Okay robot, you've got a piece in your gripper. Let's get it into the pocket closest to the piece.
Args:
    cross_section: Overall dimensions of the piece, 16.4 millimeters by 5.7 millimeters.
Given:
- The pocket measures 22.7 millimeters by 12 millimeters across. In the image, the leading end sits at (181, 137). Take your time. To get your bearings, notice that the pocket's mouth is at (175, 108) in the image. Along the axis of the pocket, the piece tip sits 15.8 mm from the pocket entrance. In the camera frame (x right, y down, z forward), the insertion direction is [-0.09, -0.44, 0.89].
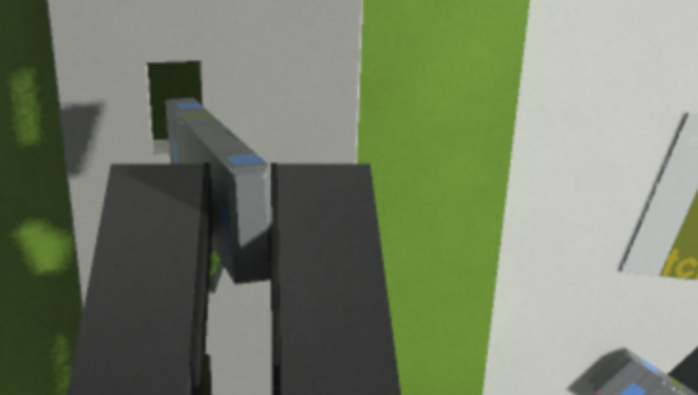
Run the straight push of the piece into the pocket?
Not yet. Tilt the piece's back end 7 degrees to the left and 18 degrees further from the camera, pivoting on its leading end. Then guide it straight in.
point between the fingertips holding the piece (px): (241, 191)
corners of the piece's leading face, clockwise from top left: (169, 103), (188, 101), (193, 170), (174, 172)
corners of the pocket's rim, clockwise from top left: (145, 62), (201, 60), (204, 152), (151, 154)
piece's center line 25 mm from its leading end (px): (200, 160)
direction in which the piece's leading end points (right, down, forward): [-0.22, -0.15, 0.97]
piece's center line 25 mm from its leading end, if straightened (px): (183, 200)
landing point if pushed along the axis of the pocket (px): (180, 104)
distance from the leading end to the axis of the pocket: 1.4 mm
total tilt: 19 degrees
